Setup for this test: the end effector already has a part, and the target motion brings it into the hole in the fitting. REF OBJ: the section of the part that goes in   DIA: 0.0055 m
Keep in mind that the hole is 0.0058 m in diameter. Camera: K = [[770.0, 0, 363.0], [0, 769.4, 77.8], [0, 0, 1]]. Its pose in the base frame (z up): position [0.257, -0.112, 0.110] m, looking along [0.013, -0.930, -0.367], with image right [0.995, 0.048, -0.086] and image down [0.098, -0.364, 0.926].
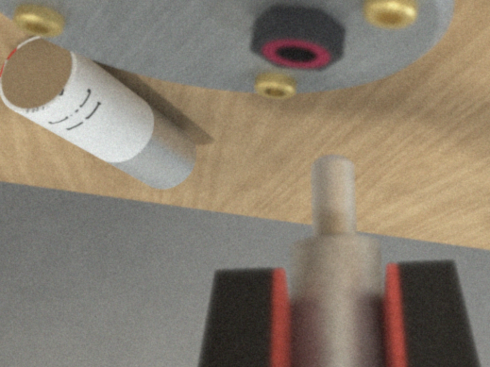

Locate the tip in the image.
(332, 159)

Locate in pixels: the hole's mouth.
(296, 54)

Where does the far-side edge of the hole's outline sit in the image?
(295, 62)

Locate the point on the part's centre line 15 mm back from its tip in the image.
(336, 278)

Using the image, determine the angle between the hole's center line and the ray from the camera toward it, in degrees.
67

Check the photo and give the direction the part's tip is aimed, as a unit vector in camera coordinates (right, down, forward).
[-0.05, -0.91, 0.40]

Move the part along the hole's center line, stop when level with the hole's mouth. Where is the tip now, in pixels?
(342, 59)

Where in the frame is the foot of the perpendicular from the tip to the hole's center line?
(283, 153)

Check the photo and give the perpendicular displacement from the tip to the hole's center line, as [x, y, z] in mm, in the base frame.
[-6.3, 0.4, 0.0]

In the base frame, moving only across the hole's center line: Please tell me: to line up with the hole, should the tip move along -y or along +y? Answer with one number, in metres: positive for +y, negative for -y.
0.000

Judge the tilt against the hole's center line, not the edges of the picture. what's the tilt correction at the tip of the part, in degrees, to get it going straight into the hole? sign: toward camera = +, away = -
+3°

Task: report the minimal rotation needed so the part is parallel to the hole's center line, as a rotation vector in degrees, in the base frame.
[3, -8, 0]

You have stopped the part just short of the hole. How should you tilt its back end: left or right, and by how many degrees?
Left, 7°

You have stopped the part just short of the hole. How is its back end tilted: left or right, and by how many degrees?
Right, 7°

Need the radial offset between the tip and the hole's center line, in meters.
0.006
